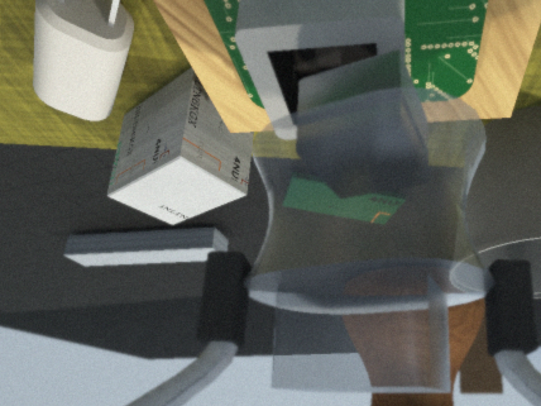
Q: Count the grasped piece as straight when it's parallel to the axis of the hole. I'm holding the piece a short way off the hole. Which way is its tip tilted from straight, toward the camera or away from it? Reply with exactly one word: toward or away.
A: toward
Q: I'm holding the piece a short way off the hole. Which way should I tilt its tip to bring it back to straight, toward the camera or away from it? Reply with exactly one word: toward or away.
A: away
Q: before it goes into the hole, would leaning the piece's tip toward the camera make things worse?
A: yes
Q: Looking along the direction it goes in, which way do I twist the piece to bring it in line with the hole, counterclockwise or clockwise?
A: Twist it 16° clockwise.
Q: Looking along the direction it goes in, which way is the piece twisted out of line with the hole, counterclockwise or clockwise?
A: It's twisted 16° counterclockwise out of line.
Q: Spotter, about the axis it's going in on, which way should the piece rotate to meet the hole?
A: Clockwise
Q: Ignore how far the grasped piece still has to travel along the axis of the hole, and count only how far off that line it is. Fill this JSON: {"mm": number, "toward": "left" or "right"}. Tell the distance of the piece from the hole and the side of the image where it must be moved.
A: {"mm": 9, "toward": "left"}
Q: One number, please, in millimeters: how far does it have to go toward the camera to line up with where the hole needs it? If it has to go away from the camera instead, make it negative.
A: -5 mm
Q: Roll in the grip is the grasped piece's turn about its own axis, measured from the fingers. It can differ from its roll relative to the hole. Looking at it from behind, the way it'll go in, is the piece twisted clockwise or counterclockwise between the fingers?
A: counterclockwise
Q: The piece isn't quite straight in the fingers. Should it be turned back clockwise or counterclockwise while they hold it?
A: It should be turned back clockwise, 23 degrees.
